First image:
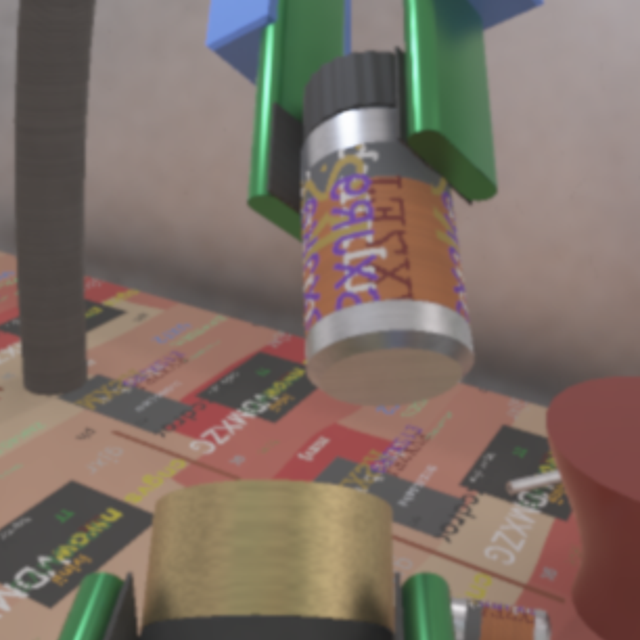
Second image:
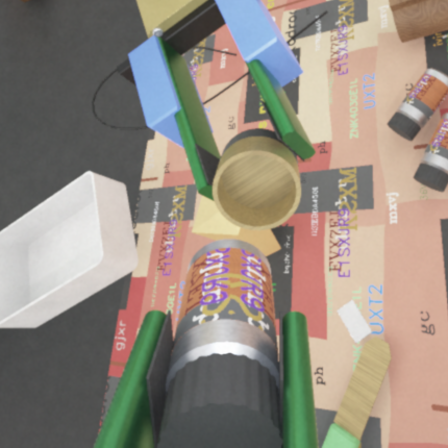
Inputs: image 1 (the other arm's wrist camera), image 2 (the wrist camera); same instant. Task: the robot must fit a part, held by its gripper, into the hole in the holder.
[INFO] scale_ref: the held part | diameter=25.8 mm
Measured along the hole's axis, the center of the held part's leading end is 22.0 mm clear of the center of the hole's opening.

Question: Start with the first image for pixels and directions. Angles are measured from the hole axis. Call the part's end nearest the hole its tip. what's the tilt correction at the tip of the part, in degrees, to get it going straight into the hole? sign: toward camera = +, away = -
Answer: -2°
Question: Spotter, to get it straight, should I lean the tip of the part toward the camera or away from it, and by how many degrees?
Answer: Away from the camera, 2°
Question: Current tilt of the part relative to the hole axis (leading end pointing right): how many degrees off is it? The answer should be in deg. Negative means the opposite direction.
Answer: +3
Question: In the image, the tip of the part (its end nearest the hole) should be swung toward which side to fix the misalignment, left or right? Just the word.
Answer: left
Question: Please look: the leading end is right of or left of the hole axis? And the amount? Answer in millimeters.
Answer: 16.1 mm right
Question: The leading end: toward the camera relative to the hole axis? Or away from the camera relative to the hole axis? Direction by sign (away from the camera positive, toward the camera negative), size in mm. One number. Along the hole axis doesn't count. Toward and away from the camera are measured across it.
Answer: +8.9
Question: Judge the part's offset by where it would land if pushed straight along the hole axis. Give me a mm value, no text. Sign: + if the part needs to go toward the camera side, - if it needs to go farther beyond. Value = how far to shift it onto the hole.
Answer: 8.9
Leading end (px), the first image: (391, 379)
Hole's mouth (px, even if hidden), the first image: (274, 511)
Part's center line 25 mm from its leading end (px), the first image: (380, 240)
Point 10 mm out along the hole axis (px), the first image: (278, 437)
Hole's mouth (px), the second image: (256, 191)
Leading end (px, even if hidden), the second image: (229, 271)
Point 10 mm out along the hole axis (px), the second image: (255, 205)
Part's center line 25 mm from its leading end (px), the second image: (226, 329)
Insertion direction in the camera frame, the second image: [0.01, -0.33, 0.94]
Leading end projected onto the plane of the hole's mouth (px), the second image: (235, 233)
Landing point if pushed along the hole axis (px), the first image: (393, 527)
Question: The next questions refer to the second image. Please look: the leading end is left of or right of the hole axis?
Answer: Left
